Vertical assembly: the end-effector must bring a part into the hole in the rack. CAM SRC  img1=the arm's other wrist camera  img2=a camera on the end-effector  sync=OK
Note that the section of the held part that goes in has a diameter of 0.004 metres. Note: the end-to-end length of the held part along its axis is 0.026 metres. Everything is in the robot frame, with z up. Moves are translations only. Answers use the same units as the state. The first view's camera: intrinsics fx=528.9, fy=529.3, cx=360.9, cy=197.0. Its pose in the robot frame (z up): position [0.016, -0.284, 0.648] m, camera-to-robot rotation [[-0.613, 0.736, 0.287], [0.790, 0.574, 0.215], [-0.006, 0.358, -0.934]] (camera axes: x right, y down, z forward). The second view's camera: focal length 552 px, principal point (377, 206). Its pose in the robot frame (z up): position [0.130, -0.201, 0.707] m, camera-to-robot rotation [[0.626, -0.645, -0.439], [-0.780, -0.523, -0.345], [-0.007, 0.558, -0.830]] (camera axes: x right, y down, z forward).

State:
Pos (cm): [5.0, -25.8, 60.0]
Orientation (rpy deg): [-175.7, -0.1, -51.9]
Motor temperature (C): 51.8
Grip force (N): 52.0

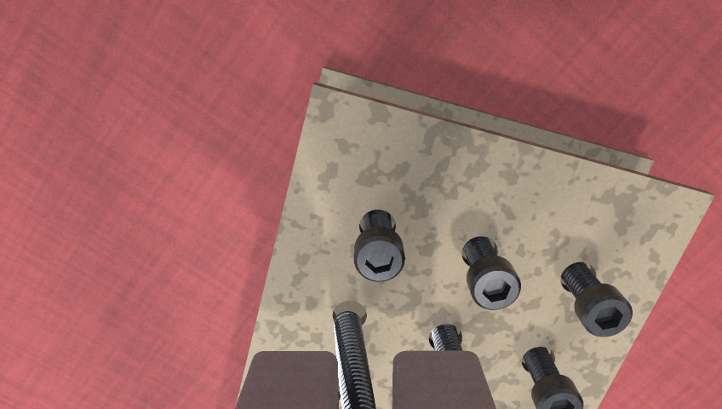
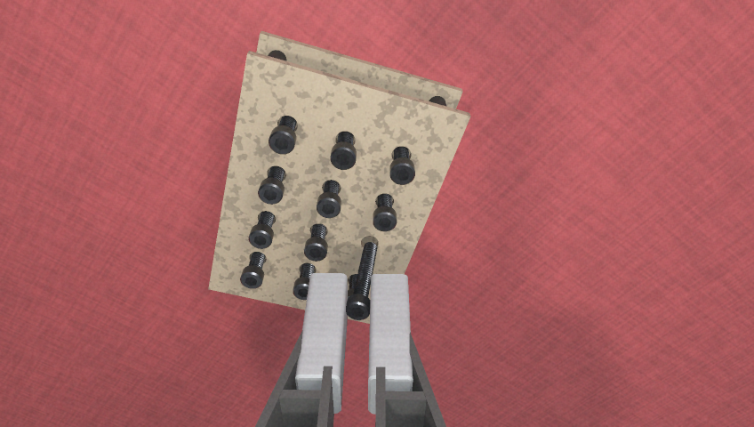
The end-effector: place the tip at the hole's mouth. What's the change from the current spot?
[0.0, 0.0, -0.2]
